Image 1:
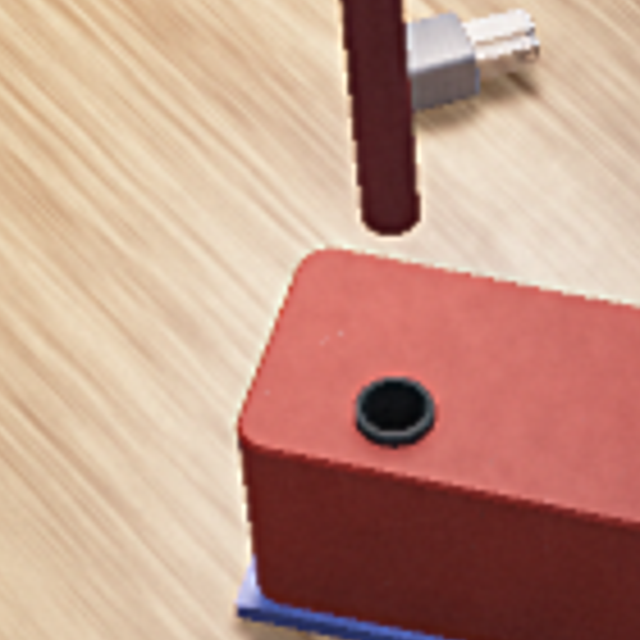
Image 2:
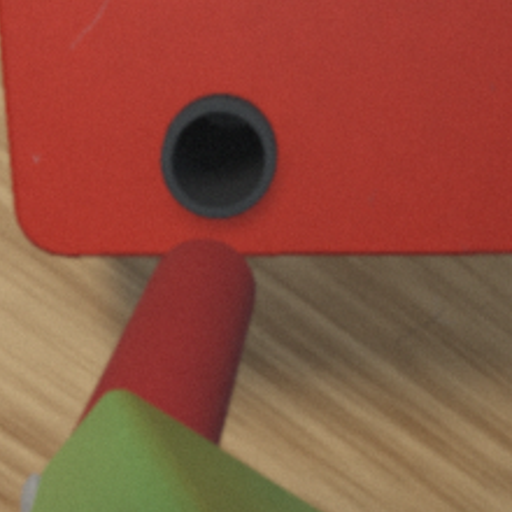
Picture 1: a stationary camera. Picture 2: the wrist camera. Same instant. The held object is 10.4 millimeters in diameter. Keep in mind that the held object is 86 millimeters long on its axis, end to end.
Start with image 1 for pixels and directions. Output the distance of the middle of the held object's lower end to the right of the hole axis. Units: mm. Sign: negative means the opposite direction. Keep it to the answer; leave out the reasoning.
1.6

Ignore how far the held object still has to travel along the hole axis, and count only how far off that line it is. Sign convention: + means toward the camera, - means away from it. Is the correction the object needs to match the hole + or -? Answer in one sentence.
The correction is +.

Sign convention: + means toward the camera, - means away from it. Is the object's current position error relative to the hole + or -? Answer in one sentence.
The error is -.

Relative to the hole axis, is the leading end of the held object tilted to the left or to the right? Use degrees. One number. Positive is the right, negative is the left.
1.1

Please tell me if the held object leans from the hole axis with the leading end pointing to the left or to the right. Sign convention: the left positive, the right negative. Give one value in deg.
-1.1

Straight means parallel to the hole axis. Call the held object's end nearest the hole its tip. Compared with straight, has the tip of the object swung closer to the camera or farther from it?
closer

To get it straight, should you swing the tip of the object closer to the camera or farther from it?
farther
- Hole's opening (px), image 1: x=394, y=406
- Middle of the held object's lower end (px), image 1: x=391, y=216
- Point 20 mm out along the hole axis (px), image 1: x=389, y=336
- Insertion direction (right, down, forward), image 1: [-0.03, 0.54, 0.84]
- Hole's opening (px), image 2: x=218, y=161
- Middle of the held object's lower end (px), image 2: x=202, y=292
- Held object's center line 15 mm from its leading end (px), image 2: x=184, y=342
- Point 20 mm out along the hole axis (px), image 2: x=209, y=209
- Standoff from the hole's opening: 50.5 mm
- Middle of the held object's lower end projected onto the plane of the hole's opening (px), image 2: x=227, y=148
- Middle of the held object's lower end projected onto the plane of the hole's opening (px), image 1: x=402, y=401
